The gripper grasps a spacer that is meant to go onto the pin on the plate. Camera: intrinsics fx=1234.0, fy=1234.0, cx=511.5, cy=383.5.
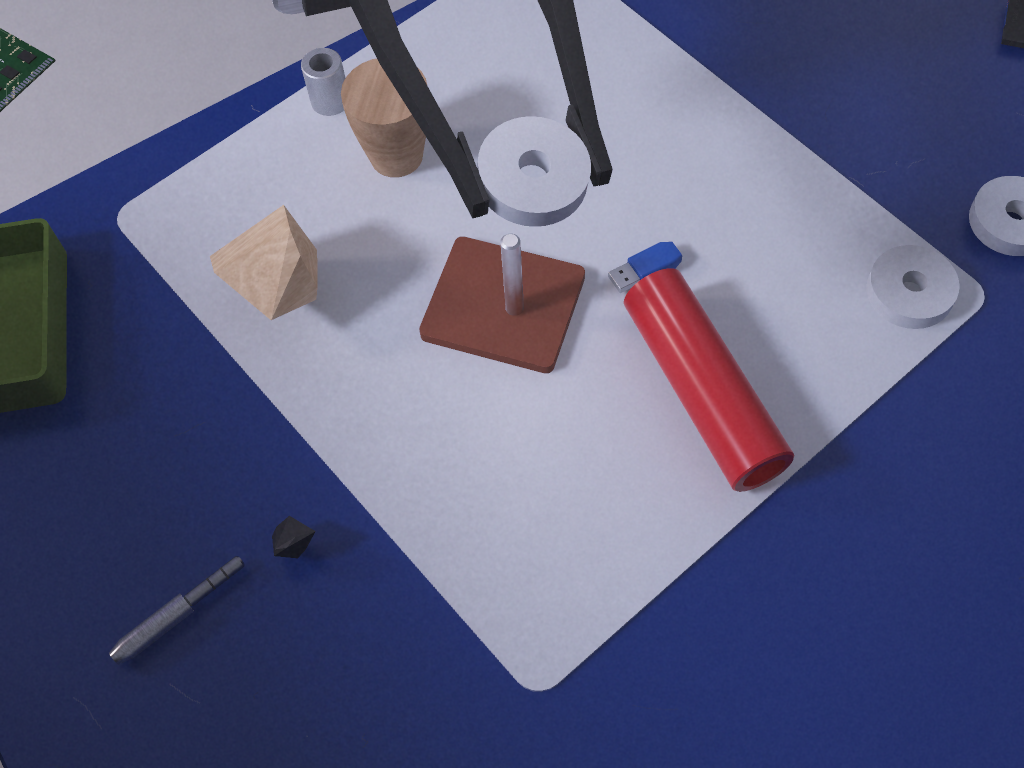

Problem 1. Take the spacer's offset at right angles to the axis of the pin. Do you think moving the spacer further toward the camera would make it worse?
Yes

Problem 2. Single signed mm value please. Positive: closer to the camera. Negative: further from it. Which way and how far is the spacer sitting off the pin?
28.5

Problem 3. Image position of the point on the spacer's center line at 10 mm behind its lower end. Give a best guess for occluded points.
(534, 164)

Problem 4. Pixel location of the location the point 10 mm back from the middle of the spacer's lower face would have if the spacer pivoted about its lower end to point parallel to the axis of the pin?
(531, 162)

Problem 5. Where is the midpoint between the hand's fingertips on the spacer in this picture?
(542, 193)

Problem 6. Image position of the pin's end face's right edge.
(517, 239)

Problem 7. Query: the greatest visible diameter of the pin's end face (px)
15

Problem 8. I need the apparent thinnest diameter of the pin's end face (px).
12

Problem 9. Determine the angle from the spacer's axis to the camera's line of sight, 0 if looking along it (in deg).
33.2

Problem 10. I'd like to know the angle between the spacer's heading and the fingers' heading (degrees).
90.0

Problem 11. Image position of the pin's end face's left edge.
(502, 240)

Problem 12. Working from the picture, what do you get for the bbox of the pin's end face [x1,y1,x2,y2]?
[502, 234, 517, 246]

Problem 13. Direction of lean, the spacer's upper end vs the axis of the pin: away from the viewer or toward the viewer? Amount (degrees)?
4.6 degrees toward

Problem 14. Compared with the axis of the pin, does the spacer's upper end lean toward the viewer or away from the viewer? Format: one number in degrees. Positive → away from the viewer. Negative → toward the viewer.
-4.6

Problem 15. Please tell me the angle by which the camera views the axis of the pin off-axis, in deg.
34.4

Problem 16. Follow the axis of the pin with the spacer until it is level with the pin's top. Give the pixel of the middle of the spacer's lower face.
(536, 292)

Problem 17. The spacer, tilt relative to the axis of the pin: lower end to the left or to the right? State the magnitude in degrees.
6.2 degrees left

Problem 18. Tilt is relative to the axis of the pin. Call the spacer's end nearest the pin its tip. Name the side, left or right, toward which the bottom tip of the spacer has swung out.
left
